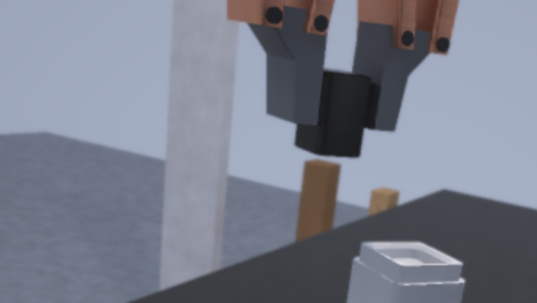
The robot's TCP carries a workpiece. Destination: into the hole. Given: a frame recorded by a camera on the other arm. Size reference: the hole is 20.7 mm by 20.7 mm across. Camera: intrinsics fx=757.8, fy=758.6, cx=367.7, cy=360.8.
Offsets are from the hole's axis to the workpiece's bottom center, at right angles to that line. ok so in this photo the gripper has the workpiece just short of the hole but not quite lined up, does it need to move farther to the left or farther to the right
farther to the right

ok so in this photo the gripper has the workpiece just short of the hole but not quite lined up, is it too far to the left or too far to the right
too far to the left

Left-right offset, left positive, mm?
33.5 mm
